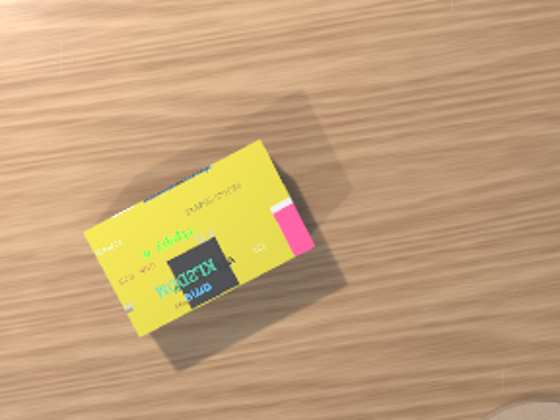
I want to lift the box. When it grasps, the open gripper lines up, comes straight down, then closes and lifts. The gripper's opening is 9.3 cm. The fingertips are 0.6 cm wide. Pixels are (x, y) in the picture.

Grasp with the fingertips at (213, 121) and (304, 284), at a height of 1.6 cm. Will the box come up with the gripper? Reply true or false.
true
